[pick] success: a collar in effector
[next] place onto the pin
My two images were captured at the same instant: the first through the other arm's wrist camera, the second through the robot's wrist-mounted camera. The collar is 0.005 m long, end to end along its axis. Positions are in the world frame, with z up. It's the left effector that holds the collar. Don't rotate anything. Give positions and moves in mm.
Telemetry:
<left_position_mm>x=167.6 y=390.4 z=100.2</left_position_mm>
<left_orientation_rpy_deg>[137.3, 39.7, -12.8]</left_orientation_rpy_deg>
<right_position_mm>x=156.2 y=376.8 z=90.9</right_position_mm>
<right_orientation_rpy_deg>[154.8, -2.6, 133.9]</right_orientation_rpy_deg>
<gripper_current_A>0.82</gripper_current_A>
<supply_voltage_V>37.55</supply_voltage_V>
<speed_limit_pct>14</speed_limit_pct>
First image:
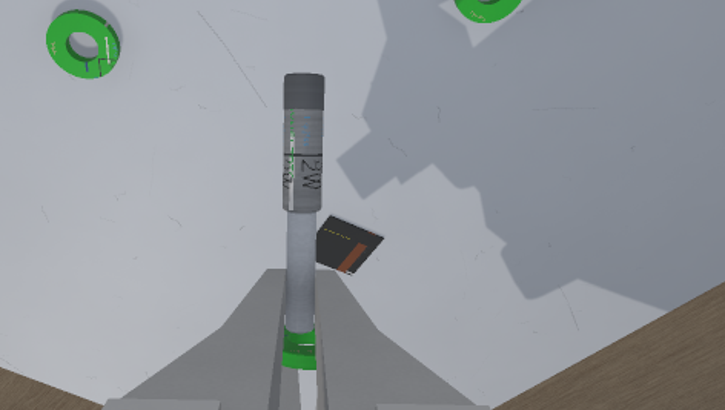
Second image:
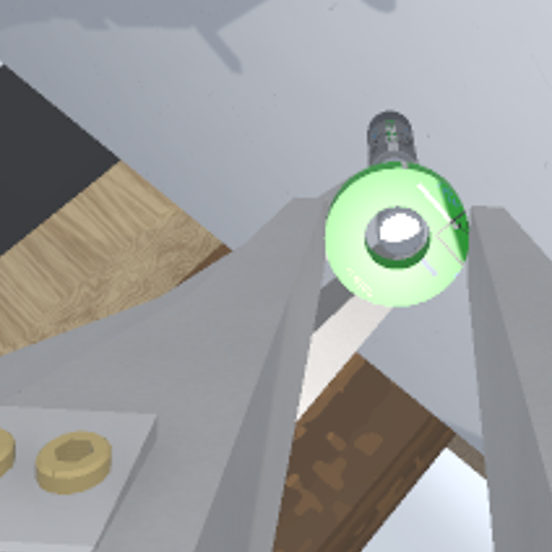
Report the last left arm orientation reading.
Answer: [137.3, 39.7, -12.8]
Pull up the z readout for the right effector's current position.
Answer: 90.9
